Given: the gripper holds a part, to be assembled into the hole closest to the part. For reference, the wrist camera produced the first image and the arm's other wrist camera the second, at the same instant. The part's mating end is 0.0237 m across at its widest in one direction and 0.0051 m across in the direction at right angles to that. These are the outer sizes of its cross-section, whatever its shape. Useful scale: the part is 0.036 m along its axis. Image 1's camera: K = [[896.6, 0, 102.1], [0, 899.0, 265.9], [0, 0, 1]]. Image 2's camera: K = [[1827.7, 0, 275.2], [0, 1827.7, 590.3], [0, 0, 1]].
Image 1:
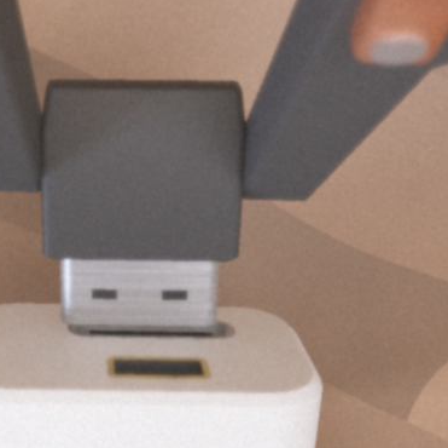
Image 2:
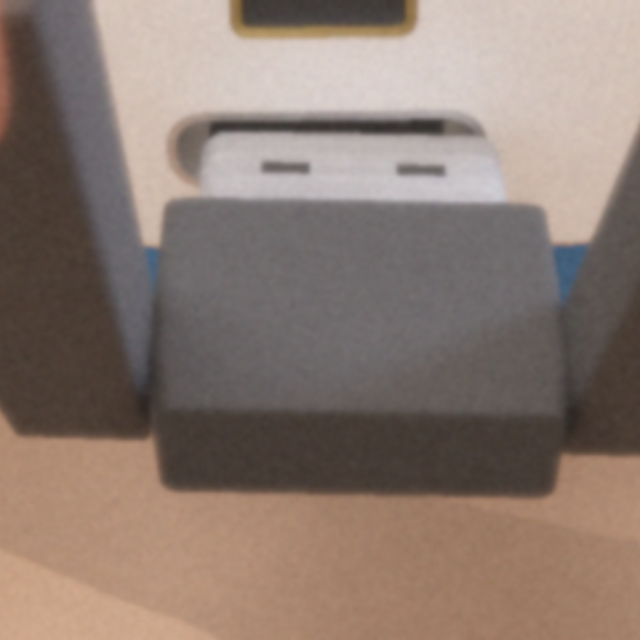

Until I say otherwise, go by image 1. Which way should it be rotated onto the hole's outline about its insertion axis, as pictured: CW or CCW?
CCW
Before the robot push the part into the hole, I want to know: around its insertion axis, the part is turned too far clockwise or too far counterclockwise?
Too far clockwise
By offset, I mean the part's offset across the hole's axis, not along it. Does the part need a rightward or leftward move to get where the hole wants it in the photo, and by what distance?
Rightward, 2 mm
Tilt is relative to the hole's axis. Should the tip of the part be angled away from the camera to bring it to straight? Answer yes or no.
no
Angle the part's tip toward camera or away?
toward
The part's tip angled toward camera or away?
away
